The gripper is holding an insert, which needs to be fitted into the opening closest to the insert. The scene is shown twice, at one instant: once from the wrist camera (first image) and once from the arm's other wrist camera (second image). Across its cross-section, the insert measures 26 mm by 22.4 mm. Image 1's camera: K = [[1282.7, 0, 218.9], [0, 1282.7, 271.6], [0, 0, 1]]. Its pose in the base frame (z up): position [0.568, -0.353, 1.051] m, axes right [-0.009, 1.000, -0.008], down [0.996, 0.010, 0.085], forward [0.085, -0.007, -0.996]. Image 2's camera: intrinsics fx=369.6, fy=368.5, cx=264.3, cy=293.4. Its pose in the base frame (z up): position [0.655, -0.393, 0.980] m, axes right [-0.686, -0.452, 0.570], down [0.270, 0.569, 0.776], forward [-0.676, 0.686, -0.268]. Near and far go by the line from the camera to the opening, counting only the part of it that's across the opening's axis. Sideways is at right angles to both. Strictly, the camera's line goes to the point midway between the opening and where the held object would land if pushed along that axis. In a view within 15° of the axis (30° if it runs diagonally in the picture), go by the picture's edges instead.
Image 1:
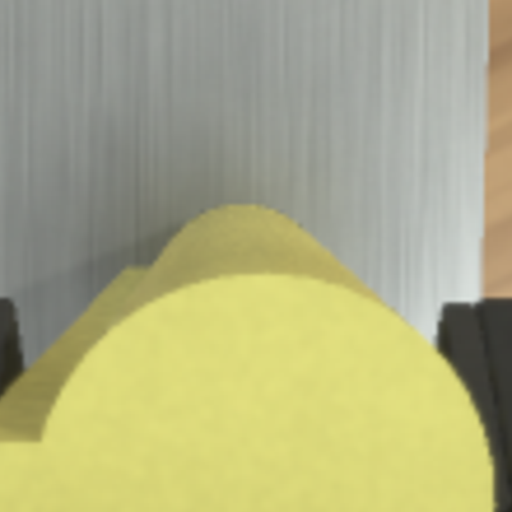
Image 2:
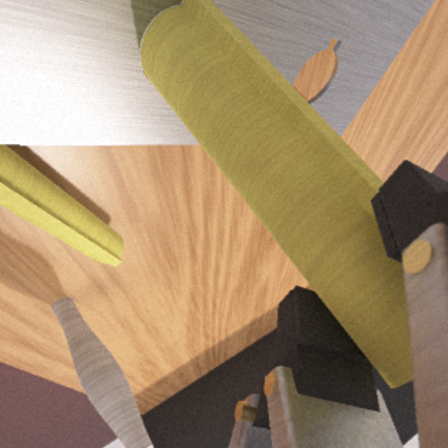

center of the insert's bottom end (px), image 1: (242, 291)
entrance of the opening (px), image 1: (242, 292)
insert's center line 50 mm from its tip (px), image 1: (247, 348)
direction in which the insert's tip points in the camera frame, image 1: [0.01, -0.08, 1.00]
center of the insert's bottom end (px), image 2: (178, 51)
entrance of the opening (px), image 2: (178, 51)
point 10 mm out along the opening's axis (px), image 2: (197, 73)
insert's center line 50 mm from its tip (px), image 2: (285, 176)
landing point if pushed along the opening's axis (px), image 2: (178, 51)
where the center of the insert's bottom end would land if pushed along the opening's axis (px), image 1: (242, 291)

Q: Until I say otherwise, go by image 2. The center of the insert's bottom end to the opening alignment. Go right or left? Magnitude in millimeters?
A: left, 0.1 mm

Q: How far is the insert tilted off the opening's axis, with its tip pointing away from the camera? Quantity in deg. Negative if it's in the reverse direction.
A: 0
